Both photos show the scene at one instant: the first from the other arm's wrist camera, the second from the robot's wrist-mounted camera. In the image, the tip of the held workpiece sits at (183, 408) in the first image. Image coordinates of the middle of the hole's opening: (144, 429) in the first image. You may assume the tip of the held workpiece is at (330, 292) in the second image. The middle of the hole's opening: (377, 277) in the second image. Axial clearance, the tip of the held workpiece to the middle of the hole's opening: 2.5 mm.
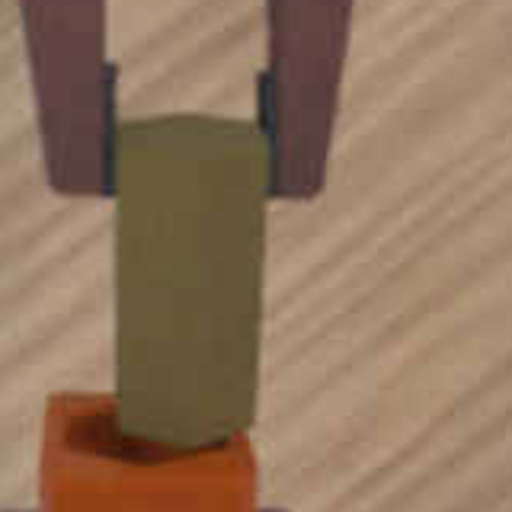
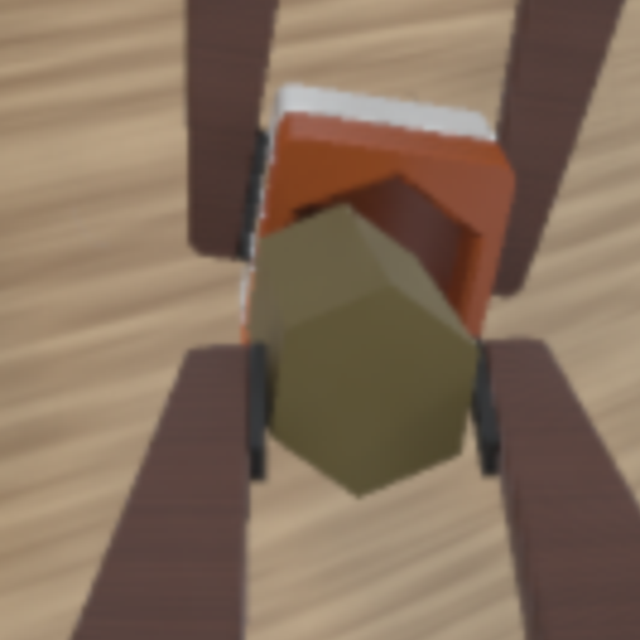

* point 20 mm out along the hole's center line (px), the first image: (146, 297)
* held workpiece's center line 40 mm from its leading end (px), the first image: (189, 146)
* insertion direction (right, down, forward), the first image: [0.00, 0.98, 0.18]
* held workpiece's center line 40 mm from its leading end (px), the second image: (372, 388)
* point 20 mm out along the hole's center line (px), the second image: (393, 344)
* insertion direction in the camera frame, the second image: [-0.03, -0.18, 0.98]
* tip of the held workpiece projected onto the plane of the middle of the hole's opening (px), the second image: (329, 285)
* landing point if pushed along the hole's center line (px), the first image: (183, 424)

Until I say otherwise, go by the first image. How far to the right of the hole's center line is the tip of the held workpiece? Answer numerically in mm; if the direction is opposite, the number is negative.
6

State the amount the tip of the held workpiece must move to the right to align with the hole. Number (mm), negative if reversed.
-6

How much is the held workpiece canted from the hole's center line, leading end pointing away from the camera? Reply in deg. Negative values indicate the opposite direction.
10

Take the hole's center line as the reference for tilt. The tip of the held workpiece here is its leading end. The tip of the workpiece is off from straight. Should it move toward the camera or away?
toward

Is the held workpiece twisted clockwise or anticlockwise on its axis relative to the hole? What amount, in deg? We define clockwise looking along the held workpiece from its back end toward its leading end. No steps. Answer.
anticlockwise, 1°

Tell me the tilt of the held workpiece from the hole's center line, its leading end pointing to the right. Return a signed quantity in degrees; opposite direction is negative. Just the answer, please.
0

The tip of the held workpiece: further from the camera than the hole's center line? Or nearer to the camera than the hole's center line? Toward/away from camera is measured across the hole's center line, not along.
further
